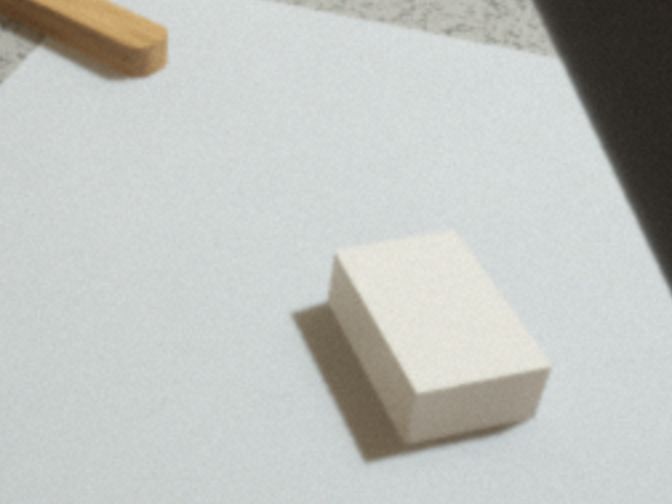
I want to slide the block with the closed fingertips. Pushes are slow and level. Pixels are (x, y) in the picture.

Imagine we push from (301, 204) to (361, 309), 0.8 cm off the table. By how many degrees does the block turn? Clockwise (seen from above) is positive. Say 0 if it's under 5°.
-25
